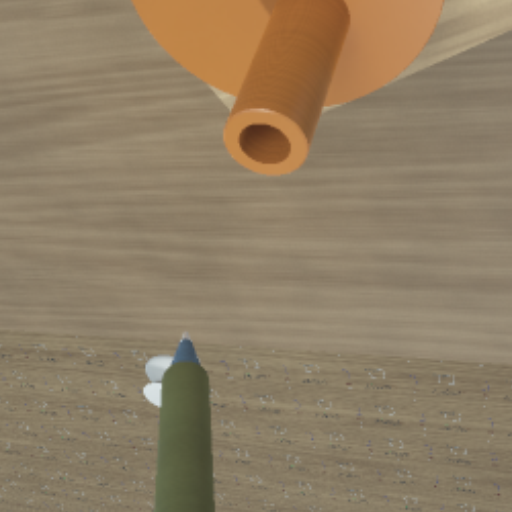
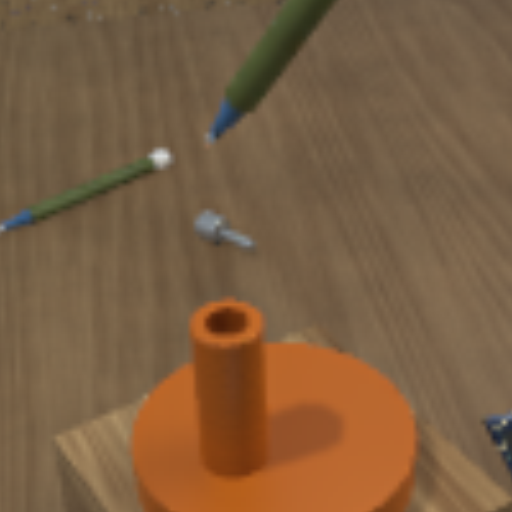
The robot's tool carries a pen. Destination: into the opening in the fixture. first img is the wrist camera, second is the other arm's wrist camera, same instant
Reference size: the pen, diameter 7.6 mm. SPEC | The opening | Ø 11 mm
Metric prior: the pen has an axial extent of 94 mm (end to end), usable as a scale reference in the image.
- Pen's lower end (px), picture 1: (185, 332)
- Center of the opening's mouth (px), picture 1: (264, 144)
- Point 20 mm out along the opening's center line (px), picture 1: (238, 214)
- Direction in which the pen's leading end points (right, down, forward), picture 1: [0.00, -0.40, 0.91]
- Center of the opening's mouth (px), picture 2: (226, 321)
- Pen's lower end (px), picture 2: (206, 146)
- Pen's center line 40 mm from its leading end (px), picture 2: (287, 34)
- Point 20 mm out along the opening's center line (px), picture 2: (222, 254)
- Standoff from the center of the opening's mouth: 47.6 mm
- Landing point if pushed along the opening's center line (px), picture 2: (218, 316)
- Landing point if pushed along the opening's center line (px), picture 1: (254, 151)

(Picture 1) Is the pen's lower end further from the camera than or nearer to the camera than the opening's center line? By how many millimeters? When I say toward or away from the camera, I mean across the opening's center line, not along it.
Further, 2.9 mm

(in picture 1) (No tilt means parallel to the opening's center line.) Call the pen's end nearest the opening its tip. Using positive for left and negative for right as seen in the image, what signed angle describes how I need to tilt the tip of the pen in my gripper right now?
-9°

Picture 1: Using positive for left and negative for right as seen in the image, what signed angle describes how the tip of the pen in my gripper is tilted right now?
9°

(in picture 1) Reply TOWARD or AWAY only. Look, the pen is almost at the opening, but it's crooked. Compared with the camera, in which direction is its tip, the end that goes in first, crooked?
AWAY

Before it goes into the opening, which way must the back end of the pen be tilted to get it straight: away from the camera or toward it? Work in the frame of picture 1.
The back end must be tilted 34° away from the camera.
